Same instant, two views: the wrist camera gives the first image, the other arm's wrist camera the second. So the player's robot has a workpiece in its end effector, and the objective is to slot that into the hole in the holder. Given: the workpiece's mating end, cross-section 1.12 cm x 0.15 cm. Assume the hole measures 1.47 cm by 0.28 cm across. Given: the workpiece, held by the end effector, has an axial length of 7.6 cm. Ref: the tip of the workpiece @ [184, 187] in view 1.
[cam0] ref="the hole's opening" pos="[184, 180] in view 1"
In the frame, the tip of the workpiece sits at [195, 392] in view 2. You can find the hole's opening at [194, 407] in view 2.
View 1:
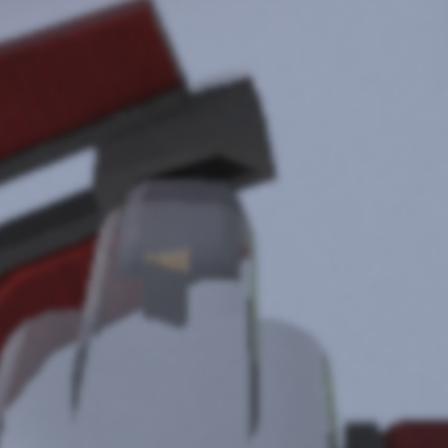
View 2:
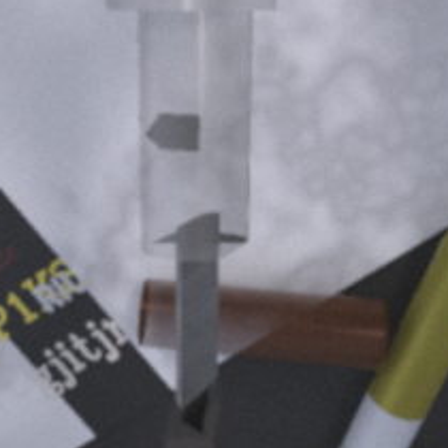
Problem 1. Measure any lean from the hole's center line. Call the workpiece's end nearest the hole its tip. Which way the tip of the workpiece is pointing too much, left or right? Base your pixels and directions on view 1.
It points too much to the right.

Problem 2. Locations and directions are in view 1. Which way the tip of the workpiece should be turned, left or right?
It should be turned to the left.

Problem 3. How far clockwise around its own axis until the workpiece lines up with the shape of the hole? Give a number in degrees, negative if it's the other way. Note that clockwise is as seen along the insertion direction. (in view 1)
-20

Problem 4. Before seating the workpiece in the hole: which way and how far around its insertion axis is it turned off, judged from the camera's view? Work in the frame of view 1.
clockwise 20°
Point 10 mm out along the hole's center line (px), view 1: [185, 213]
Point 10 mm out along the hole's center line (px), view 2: [195, 331]
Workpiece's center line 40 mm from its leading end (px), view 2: [196, 64]
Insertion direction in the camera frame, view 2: [0.00, 0.97, 0.22]
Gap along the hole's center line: 2.1 mm
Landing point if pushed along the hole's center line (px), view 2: [195, 407]
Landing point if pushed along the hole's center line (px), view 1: [184, 180]

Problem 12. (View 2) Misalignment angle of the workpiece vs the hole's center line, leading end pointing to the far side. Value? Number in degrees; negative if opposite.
+2
